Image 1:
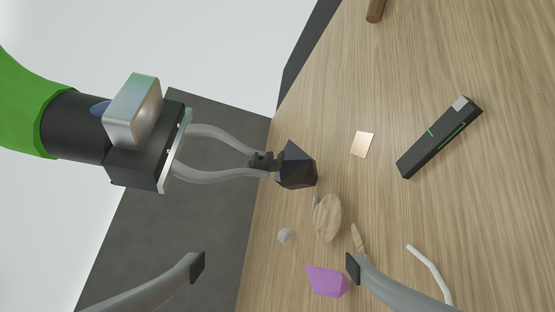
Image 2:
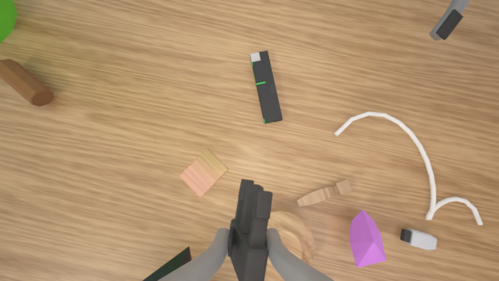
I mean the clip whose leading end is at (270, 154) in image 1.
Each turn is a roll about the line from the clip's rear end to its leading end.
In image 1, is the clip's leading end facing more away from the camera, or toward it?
Toward
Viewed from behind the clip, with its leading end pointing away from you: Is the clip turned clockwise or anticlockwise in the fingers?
Clockwise
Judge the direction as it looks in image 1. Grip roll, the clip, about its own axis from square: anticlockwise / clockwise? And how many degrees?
Anticlockwise, 16°
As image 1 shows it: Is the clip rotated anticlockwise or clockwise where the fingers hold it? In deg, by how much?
Anticlockwise, 16°
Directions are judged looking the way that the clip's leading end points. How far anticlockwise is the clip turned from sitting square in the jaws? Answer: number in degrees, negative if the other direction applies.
-16
